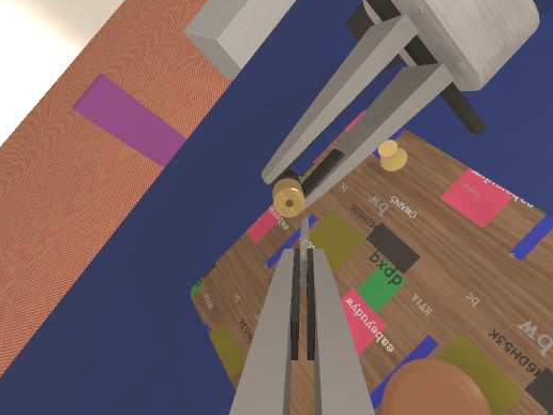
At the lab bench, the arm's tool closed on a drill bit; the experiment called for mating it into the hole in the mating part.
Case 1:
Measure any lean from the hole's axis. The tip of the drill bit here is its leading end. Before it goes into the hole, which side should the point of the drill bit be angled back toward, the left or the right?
It should be angled back toward the left.
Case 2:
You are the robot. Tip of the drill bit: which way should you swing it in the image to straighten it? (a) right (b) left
b
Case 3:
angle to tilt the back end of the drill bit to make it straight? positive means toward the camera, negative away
-4°
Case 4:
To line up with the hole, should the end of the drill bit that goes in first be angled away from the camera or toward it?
toward
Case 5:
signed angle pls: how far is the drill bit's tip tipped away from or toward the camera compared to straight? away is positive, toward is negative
+4°
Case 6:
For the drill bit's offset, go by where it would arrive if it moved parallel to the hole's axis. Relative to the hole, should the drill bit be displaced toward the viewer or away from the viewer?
Toward the viewer
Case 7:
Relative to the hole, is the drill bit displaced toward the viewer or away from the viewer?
Away from the viewer
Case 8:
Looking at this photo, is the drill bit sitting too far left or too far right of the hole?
It's sitting too far right.
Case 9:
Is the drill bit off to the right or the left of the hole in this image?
The right
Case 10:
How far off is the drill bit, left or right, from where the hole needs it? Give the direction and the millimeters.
5 mm right
